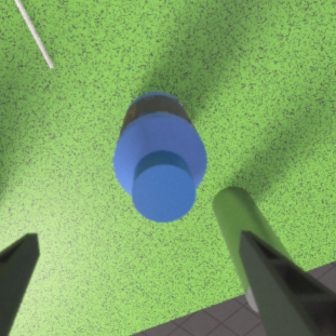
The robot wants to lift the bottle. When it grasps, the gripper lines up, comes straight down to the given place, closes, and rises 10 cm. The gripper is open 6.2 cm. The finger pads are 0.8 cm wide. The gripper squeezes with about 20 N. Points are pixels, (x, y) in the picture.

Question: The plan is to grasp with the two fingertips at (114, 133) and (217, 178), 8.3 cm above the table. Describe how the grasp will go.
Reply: It's held firmly, and lifts cleanly.
